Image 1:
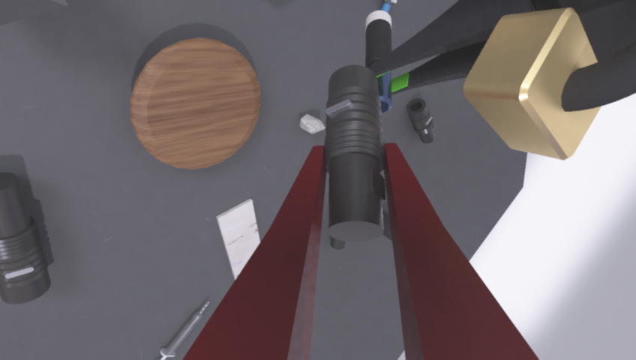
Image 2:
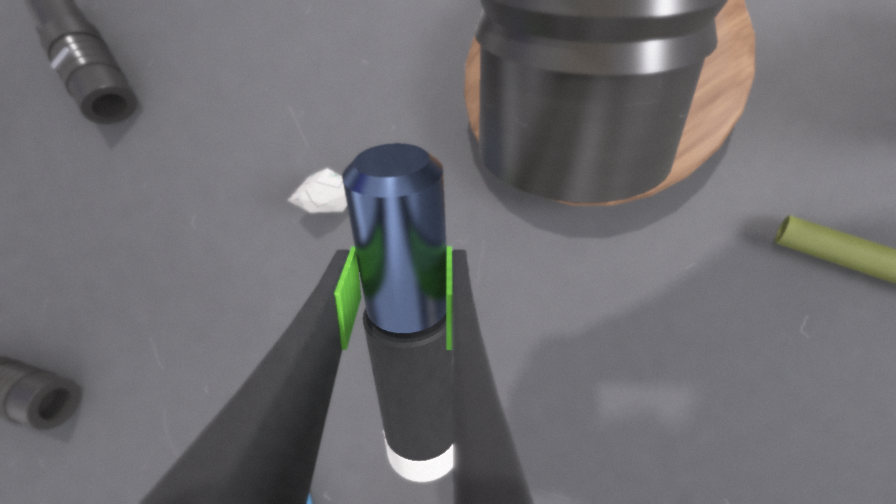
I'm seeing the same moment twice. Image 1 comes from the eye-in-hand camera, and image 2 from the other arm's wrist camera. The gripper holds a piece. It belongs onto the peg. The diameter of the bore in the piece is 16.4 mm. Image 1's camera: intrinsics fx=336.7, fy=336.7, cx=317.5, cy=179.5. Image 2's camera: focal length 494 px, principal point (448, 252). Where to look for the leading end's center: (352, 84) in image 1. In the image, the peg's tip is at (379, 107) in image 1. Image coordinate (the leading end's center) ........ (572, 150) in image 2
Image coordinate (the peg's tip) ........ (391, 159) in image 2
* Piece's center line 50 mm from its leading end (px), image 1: (354, 161)
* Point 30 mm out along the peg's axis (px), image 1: (379, 150)
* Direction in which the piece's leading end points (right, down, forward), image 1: [0.04, -0.86, 0.50]
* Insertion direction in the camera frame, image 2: [0.03, 0.80, 0.60]
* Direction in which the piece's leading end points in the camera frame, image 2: [0.03, 0.76, 0.65]
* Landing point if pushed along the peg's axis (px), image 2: (571, 160)
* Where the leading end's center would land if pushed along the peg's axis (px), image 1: (352, 81)
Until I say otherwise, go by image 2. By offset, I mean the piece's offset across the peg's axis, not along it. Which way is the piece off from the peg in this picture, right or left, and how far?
Right, 26.0 mm
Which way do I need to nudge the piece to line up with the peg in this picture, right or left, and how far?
Left, 26.0 mm
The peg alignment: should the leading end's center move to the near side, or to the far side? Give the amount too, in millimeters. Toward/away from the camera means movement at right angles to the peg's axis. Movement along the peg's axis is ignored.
Far side, 0.8 mm
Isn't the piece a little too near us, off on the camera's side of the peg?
Yes
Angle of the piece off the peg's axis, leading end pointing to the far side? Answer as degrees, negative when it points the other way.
3
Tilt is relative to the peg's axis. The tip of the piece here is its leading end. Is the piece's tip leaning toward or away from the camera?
It's leaning away from the camera.
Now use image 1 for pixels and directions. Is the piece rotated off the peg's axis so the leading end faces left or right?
Left
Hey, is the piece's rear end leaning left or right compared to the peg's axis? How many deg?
Right, 2 deg
